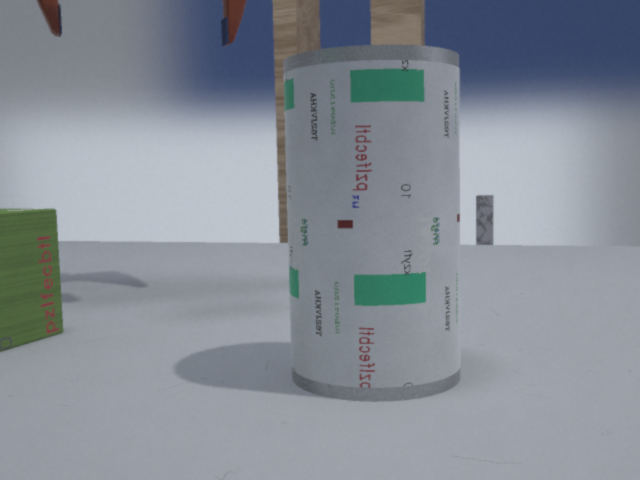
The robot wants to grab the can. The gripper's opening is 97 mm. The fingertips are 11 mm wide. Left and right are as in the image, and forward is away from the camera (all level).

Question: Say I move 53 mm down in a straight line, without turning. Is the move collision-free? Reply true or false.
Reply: true
